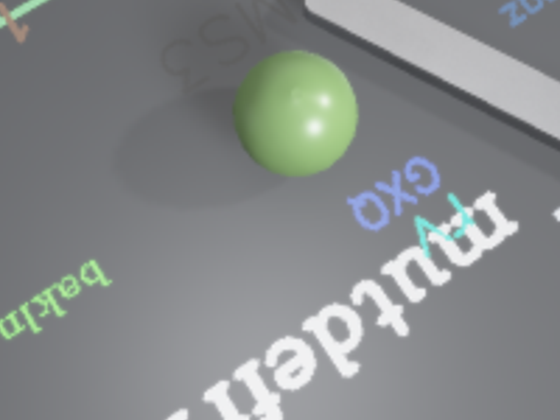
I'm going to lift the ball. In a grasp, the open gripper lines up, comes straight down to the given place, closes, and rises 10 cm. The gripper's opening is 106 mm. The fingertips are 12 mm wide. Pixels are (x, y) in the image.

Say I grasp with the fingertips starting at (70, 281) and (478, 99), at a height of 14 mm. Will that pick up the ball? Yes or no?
No
